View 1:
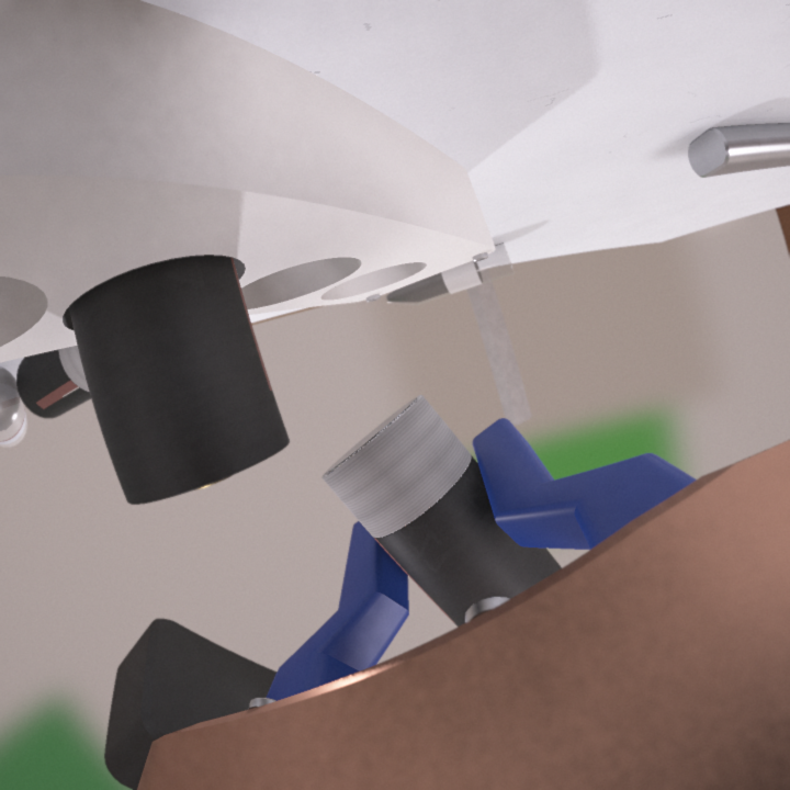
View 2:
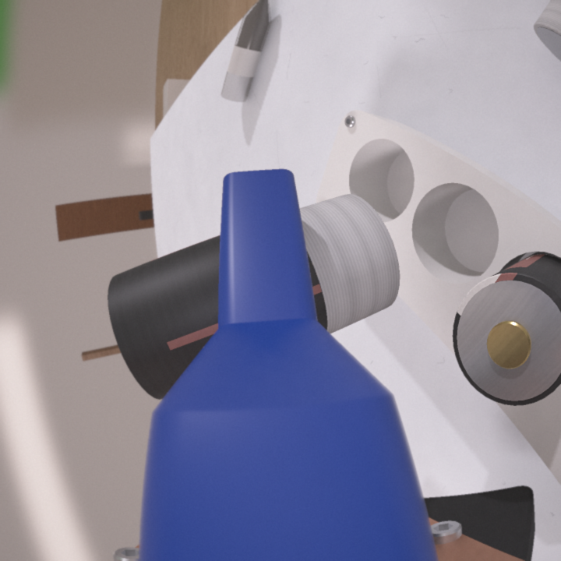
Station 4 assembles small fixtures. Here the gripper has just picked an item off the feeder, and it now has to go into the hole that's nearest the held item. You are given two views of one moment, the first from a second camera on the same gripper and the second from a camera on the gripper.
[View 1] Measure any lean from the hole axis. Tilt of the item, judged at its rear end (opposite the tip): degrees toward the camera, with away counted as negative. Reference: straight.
8°

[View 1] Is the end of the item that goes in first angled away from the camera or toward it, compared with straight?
away

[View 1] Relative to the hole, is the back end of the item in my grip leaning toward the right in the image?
Yes

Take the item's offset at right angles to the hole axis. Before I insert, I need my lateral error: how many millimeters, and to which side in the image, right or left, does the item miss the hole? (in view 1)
5.6 mm, right

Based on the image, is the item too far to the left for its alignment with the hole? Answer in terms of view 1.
No
